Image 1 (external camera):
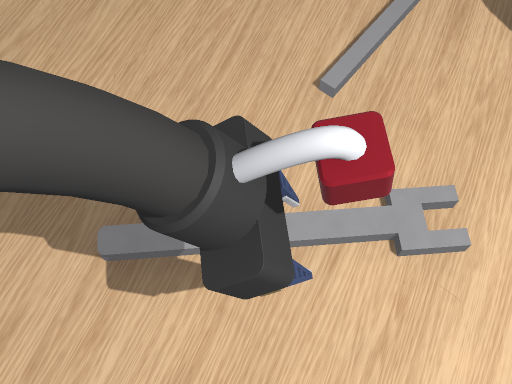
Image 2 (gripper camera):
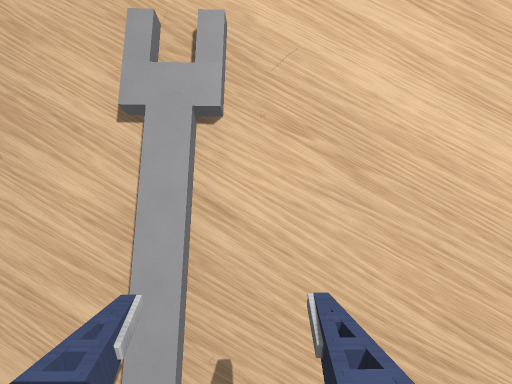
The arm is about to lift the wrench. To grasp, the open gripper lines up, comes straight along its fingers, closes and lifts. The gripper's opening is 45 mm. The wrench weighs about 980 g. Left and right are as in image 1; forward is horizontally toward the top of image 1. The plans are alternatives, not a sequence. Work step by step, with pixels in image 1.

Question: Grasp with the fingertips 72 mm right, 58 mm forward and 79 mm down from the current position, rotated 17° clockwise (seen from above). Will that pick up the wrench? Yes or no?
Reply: Open fingertips: (374, 233) and (378, 184)
Their height above the table: 15 mm
Way in: a finger hits the wrench at (371, 235).
Answer: No

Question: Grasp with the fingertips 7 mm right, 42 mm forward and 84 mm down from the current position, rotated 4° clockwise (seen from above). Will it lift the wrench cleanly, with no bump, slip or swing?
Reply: Open fingertips: (295, 203) and (301, 254)
Their height above the table: 10 mm
Way in: clear.
The fingers overlap it by 7 mm from their tips.
Width at the pads: 24 mm
Once gripped, the pads press on it head-on.
Weight: about 980 g
Center of mass: (300, 229)
The pads can hold that.
Answer: Yes

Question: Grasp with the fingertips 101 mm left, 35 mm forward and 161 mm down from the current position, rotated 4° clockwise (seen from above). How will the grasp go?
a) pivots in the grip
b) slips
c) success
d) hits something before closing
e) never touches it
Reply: Open fingertips: (176, 243) and (176, 289)
Their height above the table: -68 mm
Way in: a finger hits the table at (105, 274).
Answer: d
